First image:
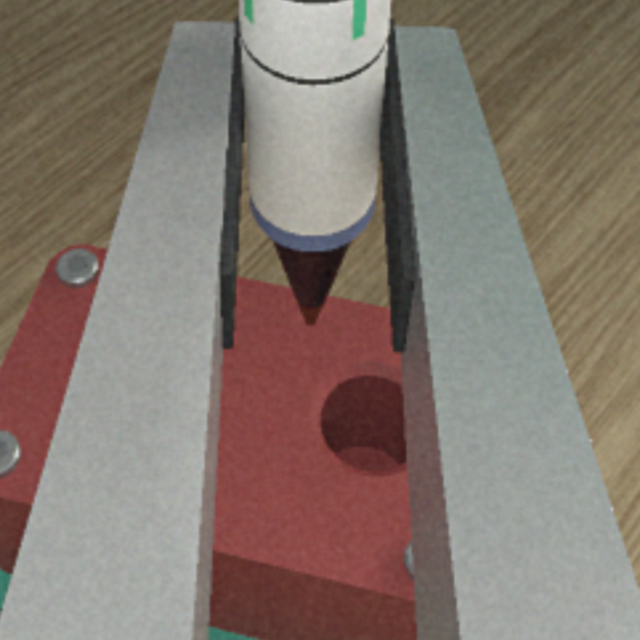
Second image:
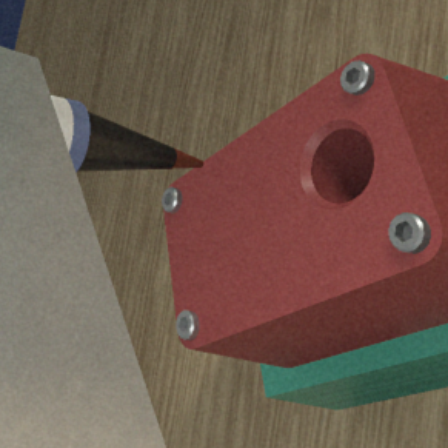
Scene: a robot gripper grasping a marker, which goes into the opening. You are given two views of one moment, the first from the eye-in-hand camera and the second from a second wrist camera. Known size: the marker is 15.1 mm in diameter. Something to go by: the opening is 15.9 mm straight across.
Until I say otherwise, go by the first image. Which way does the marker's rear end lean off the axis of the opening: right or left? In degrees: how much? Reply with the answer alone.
1 degree left

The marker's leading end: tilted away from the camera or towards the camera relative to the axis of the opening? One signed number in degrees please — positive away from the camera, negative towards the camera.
4

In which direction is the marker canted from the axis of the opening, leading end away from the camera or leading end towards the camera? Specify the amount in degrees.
4 degrees away

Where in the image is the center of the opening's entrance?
[372, 417]

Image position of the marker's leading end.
[310, 321]

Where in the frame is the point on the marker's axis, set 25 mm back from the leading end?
[311, 222]

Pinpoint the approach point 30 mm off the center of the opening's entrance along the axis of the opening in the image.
[385, 306]

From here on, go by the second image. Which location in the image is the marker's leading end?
[201, 164]

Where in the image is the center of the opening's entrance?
[334, 163]

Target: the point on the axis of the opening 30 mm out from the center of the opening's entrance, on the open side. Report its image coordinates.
[212, 128]

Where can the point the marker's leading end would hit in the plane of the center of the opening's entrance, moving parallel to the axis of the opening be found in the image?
[301, 191]

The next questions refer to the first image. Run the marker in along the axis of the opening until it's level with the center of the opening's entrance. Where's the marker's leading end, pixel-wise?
[306, 413]
